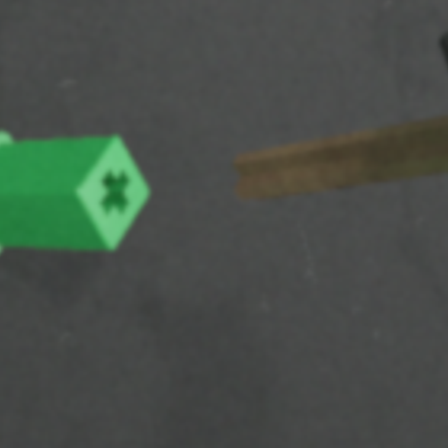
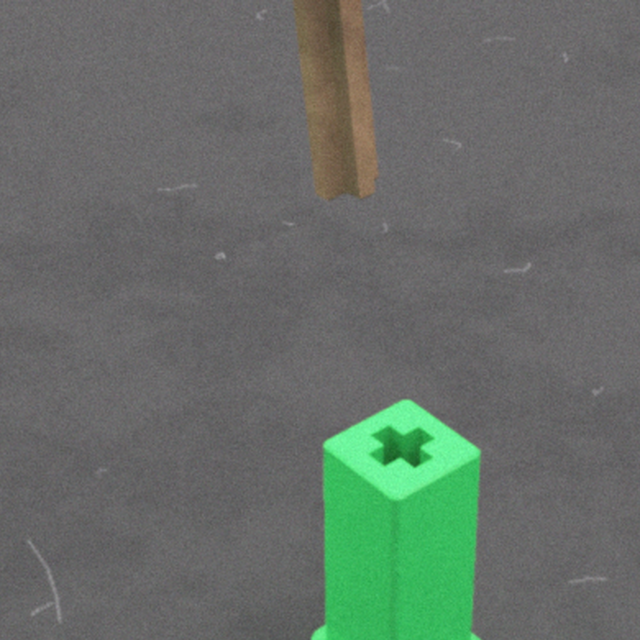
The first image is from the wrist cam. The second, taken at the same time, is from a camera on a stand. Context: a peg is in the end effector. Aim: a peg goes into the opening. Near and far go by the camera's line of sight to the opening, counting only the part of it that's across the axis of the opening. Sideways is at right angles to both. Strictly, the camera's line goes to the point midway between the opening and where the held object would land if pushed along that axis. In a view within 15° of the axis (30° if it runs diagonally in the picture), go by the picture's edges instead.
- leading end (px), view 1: [245, 177]
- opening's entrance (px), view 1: [115, 192]
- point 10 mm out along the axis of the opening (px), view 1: [154, 191]
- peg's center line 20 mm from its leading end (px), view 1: [339, 162]
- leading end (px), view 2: [347, 189]
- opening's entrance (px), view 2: [401, 446]
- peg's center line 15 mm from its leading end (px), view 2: [334, 68]
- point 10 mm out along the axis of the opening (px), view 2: [403, 383]
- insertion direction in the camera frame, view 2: [0.02, 0.76, 0.65]
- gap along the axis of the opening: 36.5 mm
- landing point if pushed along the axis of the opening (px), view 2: [348, 433]
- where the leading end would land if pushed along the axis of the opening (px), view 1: [90, 180]
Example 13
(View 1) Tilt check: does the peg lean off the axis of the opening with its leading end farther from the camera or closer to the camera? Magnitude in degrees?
6 degrees farther
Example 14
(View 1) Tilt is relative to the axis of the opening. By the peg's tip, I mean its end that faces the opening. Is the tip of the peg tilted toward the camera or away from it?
away
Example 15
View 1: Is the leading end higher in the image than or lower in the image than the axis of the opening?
higher
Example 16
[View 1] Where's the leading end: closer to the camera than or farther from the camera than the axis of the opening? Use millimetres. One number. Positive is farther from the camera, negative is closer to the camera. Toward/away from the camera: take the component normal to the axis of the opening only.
-7.0
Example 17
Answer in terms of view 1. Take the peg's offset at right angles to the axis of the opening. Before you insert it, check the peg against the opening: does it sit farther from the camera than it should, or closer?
Closer
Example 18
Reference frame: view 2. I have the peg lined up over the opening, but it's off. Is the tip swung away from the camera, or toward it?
Toward the camera.
